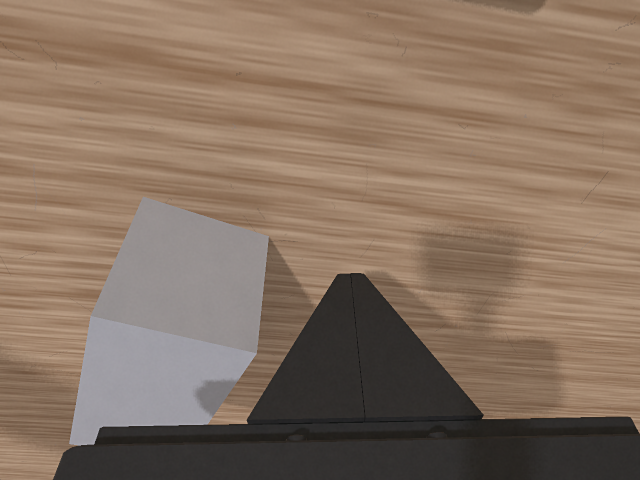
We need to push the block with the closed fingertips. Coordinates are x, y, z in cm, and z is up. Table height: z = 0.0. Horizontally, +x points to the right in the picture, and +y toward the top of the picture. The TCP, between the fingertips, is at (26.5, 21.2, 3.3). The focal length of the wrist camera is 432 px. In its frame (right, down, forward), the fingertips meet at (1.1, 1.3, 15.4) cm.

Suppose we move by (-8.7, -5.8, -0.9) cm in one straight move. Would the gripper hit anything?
Yes

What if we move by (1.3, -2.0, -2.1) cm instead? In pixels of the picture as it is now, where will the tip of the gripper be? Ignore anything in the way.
(374, 270)

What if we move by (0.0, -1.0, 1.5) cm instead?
(351, 330)
